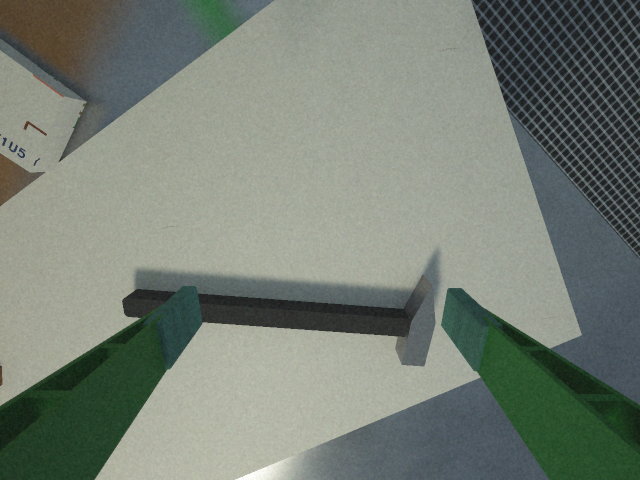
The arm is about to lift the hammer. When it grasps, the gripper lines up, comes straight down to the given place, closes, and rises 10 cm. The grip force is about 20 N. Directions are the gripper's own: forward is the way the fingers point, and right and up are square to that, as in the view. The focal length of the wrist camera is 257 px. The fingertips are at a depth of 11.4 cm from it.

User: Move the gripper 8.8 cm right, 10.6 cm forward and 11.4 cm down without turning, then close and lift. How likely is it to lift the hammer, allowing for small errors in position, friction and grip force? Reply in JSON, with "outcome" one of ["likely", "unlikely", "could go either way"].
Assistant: {"outcome": "likely"}
